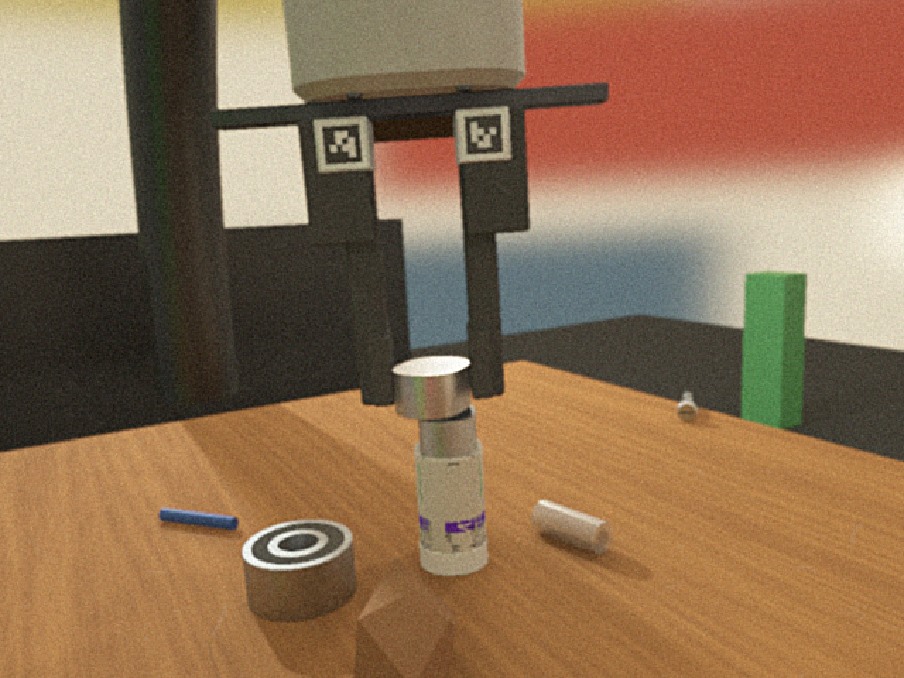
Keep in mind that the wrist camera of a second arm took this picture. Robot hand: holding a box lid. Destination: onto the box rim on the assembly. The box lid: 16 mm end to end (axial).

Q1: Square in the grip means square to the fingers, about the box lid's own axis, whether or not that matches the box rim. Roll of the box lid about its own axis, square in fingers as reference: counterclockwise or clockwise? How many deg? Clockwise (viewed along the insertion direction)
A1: Clockwise, 26 deg

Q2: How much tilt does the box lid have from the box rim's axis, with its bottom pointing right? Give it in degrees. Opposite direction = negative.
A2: 0

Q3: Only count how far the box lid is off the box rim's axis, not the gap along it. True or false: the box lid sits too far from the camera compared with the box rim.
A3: True

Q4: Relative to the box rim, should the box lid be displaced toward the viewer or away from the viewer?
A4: Toward the viewer

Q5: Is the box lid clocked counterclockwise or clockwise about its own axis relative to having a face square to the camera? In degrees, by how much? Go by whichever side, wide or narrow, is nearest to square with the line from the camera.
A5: Clockwise, 26 deg

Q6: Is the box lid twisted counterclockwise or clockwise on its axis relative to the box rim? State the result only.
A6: Clockwise
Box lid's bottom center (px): [433, 407]
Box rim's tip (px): [446, 412]
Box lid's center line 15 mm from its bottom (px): [431, 368]
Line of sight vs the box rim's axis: 74 deg
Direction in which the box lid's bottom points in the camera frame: [0.05, 0.98, 0.18]
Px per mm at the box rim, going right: 2.7
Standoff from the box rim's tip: 1.0 mm
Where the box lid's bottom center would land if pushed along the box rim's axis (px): [434, 410]
